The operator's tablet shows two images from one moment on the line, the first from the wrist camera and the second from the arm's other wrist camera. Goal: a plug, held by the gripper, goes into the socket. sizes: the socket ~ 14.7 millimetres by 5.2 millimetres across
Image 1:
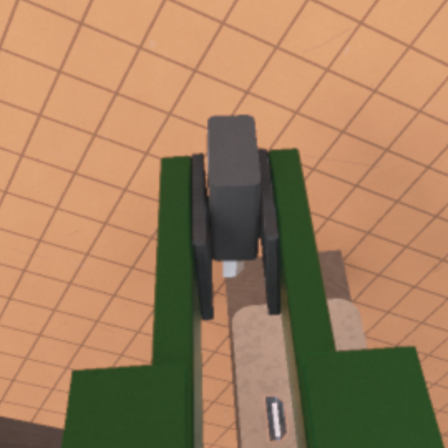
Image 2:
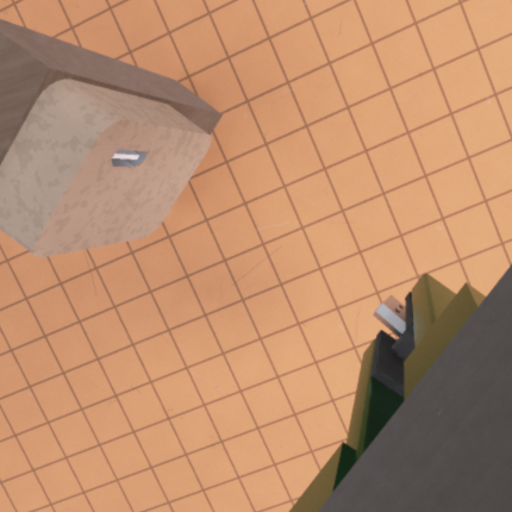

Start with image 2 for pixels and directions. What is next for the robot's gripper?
Tilt the plug's rear end 4.1° toward the top of the picture and 3.6° away from the viewer, pivoting on its tip. Shift the plug 8 mm toward the bottom of the picture and 5 mm away from the viewer. Then push it straight in.
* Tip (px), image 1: [232, 251]
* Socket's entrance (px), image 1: [276, 417]
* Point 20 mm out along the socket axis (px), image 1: [275, 379]
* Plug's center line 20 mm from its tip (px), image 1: [232, 190]
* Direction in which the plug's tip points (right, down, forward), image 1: [-0.02, 0.63, 0.78]
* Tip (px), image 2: [381, 304]
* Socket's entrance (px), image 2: [129, 158]
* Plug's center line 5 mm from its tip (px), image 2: [396, 317]
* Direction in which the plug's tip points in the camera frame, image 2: [-0.76, -0.65, 0.05]
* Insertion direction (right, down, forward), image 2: [-0.80, -0.59, -0.02]
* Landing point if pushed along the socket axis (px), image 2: [142, 128]
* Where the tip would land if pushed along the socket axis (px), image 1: [245, 427]
